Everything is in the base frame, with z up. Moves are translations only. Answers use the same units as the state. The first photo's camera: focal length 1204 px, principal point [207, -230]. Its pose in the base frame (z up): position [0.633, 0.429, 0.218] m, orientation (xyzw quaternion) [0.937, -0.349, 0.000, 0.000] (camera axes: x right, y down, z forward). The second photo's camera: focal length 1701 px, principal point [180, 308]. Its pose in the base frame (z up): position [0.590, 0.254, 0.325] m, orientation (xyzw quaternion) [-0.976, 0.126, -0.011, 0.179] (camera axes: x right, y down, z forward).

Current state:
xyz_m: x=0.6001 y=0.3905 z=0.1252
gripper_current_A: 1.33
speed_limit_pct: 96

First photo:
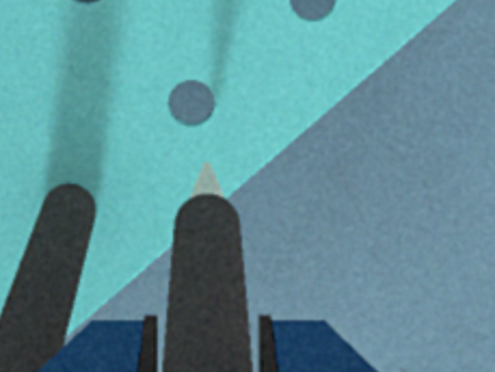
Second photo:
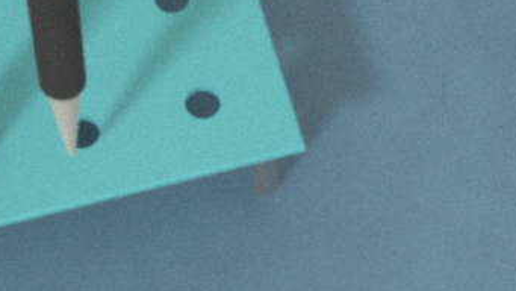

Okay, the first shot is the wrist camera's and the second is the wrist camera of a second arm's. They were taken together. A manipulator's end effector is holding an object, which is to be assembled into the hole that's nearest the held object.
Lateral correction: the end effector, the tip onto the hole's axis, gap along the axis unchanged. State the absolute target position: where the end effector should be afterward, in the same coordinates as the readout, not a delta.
x=0.6030 y=0.3973 z=0.1252
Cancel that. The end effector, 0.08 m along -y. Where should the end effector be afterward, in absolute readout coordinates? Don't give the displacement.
x=0.6001 y=0.3105 z=0.1252
